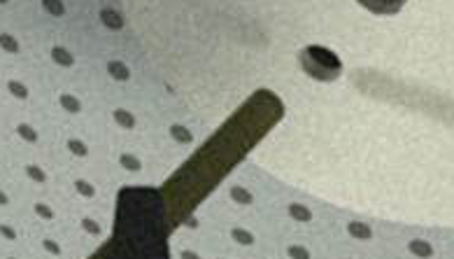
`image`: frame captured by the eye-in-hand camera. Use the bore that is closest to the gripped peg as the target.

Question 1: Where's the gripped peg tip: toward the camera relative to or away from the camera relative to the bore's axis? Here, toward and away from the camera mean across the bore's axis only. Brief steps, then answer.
Leading end at (268, 104), bore at (320, 64)
Gap along the axis ≈ 12.5 mm
Pushed straight in, it lands at (296, 57)
Its miss has a component of 6.3 px away from the camera
Scale that way ≈ 4.31 px/mm
Offset = 6.3 / 4.31 = 1.5 mm
So: Away
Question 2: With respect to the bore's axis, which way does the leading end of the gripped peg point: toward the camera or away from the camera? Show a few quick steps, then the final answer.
Leading end at (268, 104)
20 mm back along its center line: (196, 178)
If it were straight, that would be at (219, 188)
The difference has a component of 4.6 px away from the camera
At about 4.17 px/mm, that's 4.6 / 4.17 = 1.1 mm
Its tail end leans asin(1.1 / 20) = 3° that way, so its leading end points toward the camera
So: Toward
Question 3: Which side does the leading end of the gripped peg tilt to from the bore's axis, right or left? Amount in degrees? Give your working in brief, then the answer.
Leading end at (268, 104)
20 mm back along its center line: (196, 178)
If it were straight, that would be at (219, 188)
The difference has a component of 24.5 px left
At about 6.67 px/mm, that's 24.5 / 6.67 = 3.7 mm
Its tail end leans asin(3.7 / 20) = 11° that way, so its leading end points right
So: Right, 11 degrees
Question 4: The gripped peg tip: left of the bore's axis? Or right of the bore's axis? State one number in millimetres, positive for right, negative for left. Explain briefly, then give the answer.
Leading end at (268, 104), bore at (320, 64)
Gap along the axis ≈ 12.5 mm
Pushed straight in, it lands at (296, 57)
Its miss has a component of 24.0 px left
Scale that way ≈ 5.97 px/mm
Offset = 24.0 / 5.97 = 4.0 mm
So: -4.0
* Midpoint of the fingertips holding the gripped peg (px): (139, 219)
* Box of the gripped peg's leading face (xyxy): [252, 87, 285, 120]
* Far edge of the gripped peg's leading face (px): (262, 115)
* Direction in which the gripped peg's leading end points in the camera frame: [0.61, -0.61, 0.51]
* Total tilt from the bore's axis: 11 degrees
